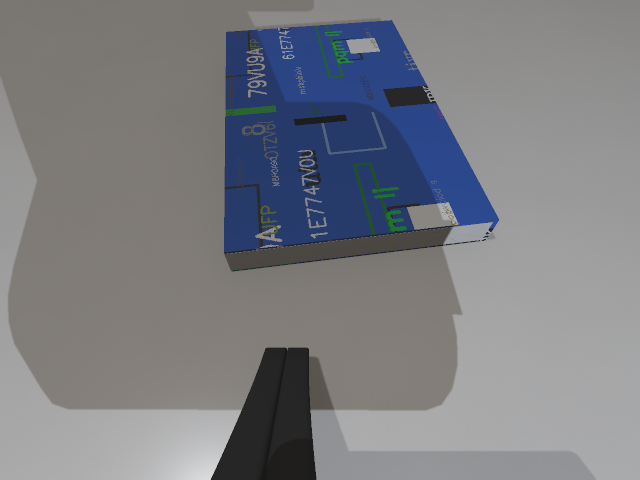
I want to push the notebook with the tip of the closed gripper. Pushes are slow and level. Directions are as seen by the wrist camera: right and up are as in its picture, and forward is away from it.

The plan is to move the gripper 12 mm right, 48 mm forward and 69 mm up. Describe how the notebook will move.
It slides along with almost no turn.
